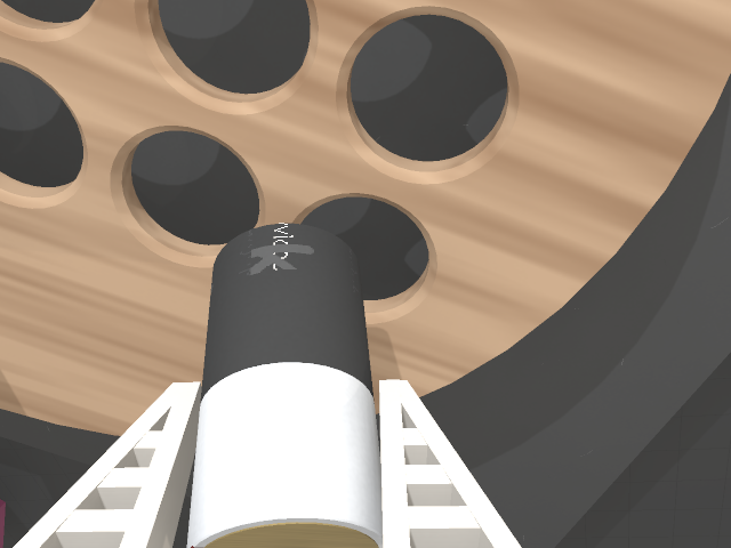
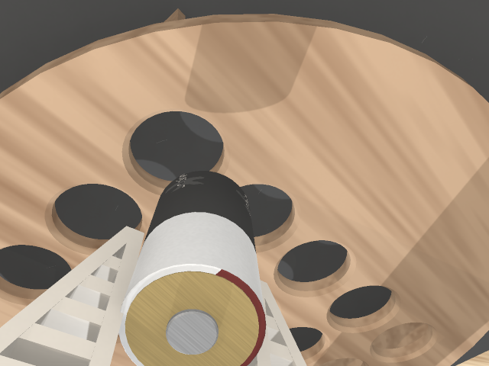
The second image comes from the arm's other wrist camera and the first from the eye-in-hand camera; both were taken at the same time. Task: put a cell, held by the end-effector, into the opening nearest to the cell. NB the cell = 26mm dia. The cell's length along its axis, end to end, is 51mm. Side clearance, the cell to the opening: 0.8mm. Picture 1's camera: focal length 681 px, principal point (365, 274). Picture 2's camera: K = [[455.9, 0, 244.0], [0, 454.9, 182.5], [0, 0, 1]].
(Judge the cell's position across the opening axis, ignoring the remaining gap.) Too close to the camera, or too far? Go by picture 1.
Too close.

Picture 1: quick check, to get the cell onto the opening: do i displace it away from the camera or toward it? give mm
away from the camera, 2.4 mm

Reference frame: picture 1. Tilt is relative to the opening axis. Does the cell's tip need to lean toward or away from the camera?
It needs to lean away from the camera.

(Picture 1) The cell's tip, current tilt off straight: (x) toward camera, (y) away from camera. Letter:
x

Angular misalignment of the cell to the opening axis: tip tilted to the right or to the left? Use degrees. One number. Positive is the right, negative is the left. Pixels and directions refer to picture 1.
-14.9

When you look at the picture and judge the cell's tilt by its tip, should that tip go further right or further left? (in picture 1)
The tip should go further right.
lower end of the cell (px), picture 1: (287, 275)
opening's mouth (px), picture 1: (359, 262)
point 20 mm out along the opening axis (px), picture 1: (344, 325)
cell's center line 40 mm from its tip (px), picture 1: (288, 487)
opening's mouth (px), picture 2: (177, 156)
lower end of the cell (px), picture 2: (203, 214)
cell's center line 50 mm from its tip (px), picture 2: (192, 329)
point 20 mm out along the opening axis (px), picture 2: (176, 200)
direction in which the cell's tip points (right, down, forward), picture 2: [-0.04, -0.34, 0.94]
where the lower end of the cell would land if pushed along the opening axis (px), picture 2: (202, 183)
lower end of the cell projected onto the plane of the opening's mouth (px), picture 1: (303, 234)

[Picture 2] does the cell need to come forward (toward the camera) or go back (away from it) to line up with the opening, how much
forward, 10.1 mm

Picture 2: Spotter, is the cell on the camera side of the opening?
No
